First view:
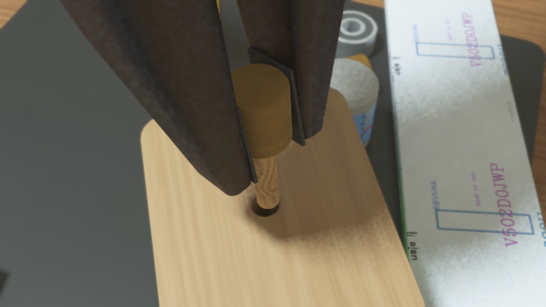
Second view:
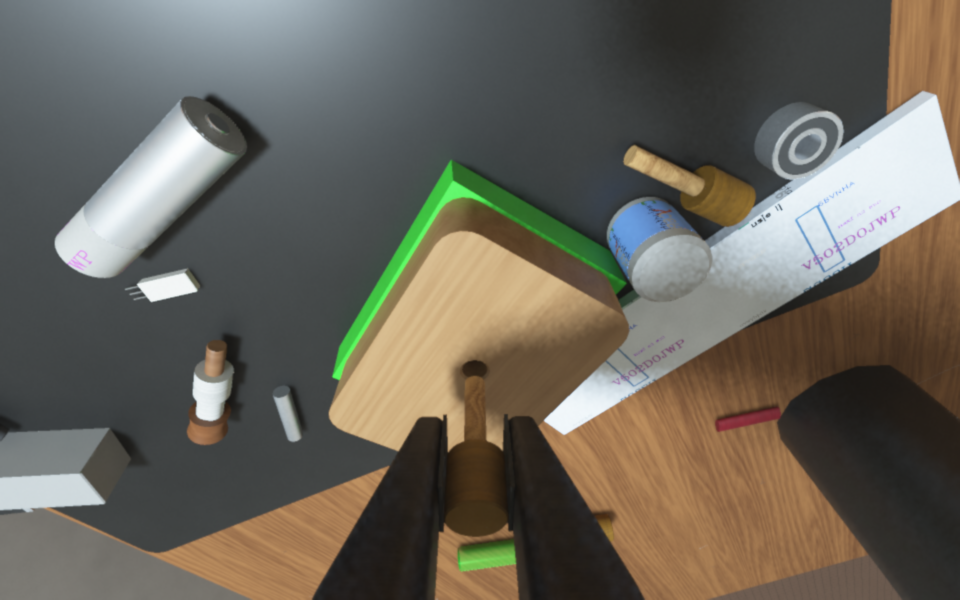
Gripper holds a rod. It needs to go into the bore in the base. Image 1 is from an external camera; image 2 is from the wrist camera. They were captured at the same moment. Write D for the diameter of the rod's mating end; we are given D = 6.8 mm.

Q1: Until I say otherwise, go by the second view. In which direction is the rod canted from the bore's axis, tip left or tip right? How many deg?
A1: 0°

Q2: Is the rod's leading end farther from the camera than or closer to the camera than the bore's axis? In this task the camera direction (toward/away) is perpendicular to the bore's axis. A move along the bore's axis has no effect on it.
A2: farther

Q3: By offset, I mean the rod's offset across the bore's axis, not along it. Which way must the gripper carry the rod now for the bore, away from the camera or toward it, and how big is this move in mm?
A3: Toward the camera, 2 mm.

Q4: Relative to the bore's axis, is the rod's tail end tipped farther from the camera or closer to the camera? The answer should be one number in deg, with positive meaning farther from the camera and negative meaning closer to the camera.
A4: 0
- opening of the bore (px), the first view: [265, 203]
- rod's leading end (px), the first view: [268, 199]
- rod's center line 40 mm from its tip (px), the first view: [258, 110]
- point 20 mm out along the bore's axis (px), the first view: [260, 163]
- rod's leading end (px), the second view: [474, 383]
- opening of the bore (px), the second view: [474, 371]
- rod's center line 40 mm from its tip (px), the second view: [475, 488]
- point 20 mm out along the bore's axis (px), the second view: [475, 415]
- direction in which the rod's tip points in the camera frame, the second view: [-0.02, -0.57, 0.82]
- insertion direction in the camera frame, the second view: [-0.02, -0.57, 0.82]
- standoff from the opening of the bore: 4 mm
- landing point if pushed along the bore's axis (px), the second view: [474, 375]
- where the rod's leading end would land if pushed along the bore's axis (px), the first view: [269, 206]

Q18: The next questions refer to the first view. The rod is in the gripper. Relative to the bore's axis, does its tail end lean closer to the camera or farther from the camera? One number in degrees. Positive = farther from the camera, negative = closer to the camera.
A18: 0
